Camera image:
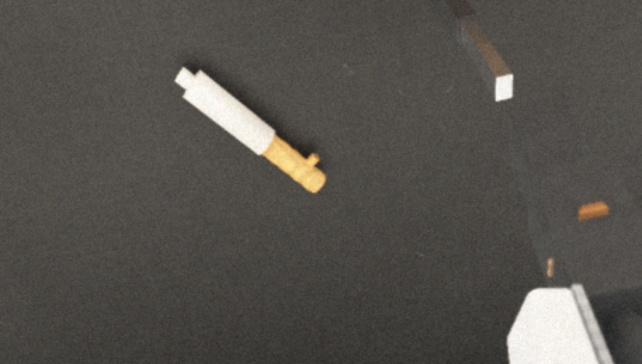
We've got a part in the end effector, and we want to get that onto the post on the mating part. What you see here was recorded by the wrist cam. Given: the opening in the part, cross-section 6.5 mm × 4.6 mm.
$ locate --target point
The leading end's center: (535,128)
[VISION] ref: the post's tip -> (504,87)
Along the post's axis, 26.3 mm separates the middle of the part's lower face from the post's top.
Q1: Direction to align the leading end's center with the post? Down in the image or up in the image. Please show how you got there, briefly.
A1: Leading end at (535,128), post at (504,87)
Gap along the axis ≈ 26.3 mm
Pushed straight on, it lands at (504,81)
Its miss has a component of 6.5 px up in the image
Scale that way ≈ 4.1 px/mm
Offset = 6.5 / 4.1 = 1.6 mm
=> Down
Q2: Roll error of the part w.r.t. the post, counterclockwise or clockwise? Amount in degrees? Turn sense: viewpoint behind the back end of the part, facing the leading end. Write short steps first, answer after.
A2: Across its leading end, its midline runs from (508,135) to (563,121)
Matched to the post, that would run from (508,133) to (562,123)
So it's rolled about 5° counterclockwise
=> Counterclockwise, 5 deg
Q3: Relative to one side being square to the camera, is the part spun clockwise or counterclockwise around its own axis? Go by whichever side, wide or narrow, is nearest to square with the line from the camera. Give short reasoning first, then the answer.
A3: Across its leading end, its midline runs from (508,135) to (563,121)
Square to the camera, that would run from (509,142) to (562,113)
So it's rolled about 19° clockwise
=> Clockwise
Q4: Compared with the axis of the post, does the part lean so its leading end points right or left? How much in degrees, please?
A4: Right, 1 deg
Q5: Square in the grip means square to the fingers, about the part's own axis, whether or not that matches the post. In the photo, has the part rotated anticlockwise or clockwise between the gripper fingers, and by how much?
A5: It has rotated 17° anticlockwise between the fingers.
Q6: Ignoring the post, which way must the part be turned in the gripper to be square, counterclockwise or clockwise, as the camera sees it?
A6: It must be turned clockwise in the gripper.
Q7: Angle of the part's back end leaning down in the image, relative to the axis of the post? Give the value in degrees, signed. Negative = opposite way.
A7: 6
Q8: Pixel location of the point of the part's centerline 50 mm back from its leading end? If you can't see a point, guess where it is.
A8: (609,297)
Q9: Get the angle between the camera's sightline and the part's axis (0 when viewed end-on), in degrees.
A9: 37 deg
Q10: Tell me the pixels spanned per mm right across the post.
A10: 3.8
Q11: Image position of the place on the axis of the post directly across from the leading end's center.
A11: (534,135)
